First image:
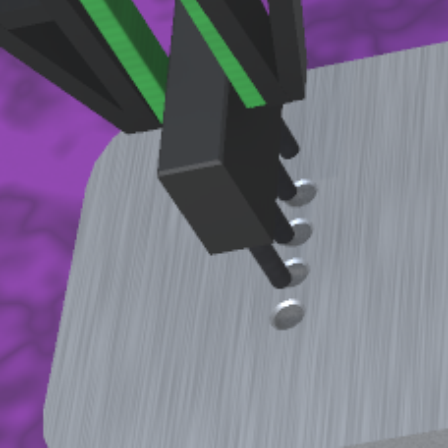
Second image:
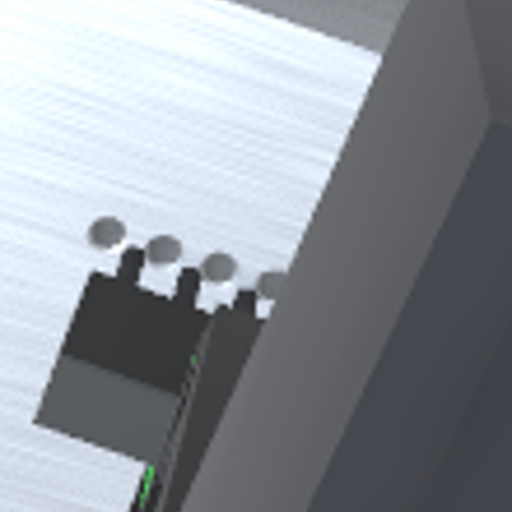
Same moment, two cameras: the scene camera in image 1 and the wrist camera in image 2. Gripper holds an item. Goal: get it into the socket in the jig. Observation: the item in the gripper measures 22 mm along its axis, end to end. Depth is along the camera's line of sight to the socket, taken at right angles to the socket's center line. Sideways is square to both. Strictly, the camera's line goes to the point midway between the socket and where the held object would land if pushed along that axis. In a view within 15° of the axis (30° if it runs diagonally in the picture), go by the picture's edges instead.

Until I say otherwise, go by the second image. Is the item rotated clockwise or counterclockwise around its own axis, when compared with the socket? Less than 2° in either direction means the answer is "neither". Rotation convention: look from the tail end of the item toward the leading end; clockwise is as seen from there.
neither
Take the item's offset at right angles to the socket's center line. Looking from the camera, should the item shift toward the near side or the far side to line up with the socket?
Near side
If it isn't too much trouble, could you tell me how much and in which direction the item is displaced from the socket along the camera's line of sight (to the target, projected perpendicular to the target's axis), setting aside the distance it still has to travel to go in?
0.8 mm away from the camera
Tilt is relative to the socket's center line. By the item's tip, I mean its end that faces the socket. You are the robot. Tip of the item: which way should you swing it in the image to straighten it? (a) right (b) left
b
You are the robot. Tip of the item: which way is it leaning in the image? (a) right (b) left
a
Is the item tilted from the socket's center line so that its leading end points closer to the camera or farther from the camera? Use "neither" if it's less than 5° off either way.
neither
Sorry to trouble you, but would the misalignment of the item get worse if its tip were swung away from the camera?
Yes
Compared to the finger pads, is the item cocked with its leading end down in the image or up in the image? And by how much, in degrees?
Can't tell exactly from this view: probably between 23° up and 5° down. I'd look again from closer, or from another side.
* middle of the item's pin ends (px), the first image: x=286, y=214
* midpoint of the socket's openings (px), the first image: x=294, y=252
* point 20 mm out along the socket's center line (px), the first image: x=218, y=113
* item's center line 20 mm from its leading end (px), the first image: x=207, y=88
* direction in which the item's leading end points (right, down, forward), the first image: [0.26, 0.63, 0.73]
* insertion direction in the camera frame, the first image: [0.26, 0.70, 0.66]
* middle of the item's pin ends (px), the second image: x=218, y=287
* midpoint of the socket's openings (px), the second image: x=191, y=261
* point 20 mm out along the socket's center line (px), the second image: x=187, y=397
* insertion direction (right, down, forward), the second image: [-0.07, -0.31, 0.95]
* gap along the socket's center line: 2.9 mm
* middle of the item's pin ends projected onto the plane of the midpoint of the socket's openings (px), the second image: x=218, y=269
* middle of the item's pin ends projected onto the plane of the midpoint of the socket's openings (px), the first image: x=296, y=233
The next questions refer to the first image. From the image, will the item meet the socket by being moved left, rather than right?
Yes
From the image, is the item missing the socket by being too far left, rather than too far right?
No
